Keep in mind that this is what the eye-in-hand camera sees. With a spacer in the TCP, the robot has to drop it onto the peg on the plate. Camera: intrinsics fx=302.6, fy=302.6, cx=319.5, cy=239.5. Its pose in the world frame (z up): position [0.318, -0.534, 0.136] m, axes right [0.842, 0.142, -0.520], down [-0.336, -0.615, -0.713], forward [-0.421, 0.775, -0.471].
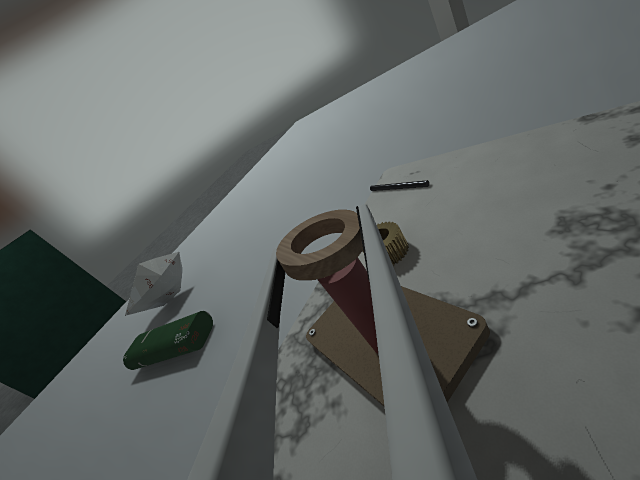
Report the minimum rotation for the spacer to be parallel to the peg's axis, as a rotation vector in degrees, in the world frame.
[4, -7, 0]
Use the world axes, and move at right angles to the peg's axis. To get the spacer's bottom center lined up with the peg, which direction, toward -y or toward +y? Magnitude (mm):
-y, 0.3 mm
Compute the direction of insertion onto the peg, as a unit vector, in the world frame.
[0.00, 0.00, -1.00]
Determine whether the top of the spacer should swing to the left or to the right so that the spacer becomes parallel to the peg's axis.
Left
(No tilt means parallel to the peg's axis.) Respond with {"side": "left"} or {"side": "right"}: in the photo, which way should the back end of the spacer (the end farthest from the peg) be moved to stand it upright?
{"side": "left"}
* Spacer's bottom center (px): (324, 250)
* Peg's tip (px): (335, 265)
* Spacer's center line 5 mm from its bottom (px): (320, 240)
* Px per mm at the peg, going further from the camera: 1.3
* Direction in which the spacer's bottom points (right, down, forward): [0.40, 0.79, 0.47]
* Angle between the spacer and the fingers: 97°
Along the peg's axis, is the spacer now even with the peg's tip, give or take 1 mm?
No
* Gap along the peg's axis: 9.3 mm
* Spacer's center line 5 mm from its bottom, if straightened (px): (318, 241)
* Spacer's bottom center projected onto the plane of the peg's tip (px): (335, 265)
